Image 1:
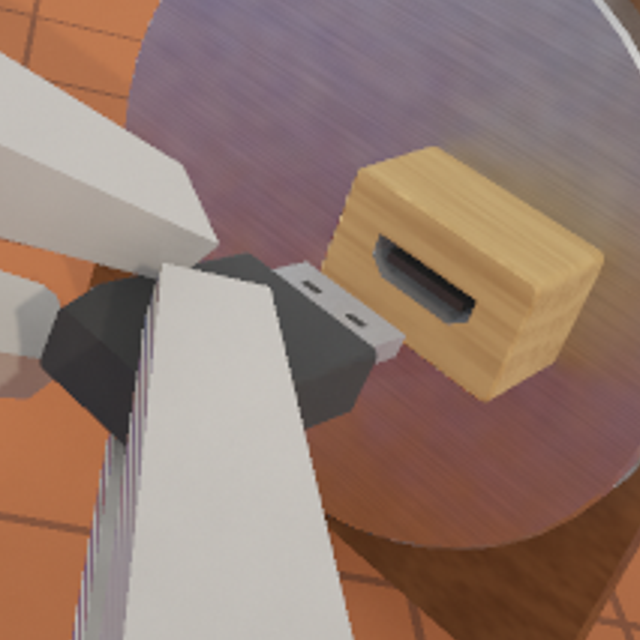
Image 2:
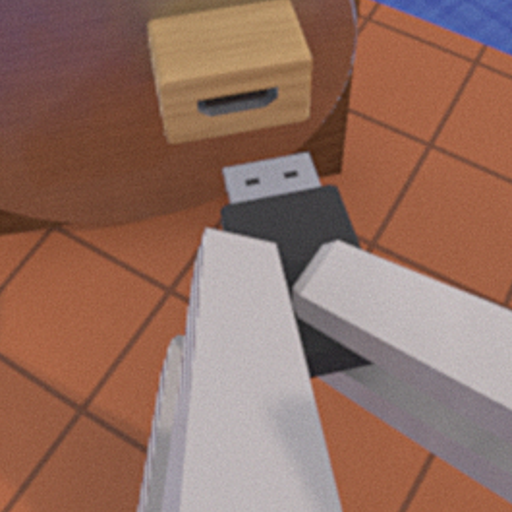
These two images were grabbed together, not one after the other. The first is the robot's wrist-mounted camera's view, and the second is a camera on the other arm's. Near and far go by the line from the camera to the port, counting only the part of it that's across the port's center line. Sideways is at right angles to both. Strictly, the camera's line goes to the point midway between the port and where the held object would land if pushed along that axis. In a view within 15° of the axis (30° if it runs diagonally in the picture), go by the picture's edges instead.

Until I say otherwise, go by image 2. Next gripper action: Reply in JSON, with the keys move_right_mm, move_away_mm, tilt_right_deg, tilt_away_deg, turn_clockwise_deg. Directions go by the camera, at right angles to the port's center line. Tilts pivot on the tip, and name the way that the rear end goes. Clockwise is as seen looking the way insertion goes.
{"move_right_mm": -1.5, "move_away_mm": 1.5, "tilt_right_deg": -1, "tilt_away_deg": 7, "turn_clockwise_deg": 0}
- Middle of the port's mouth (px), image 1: (420, 283)
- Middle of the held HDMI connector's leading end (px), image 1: (347, 314)
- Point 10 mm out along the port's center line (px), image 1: (369, 305)
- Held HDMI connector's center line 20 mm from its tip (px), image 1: (231, 349)
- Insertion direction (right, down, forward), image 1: [0.68, -0.16, 0.71]
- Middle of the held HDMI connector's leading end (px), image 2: (265, 169)
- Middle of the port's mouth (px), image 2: (238, 102)
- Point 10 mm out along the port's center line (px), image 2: (250, 146)
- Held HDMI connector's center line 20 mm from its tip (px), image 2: (296, 264)
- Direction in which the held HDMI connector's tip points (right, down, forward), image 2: [-0.19, -0.69, 0.70]
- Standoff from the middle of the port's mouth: 1.7 cm
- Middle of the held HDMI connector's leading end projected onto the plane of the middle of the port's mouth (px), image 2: (244, 94)
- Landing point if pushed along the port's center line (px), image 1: (433, 276)
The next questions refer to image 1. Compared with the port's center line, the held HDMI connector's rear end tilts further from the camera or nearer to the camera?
Nearer
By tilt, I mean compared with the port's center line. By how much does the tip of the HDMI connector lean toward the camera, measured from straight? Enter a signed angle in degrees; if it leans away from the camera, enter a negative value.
-6°
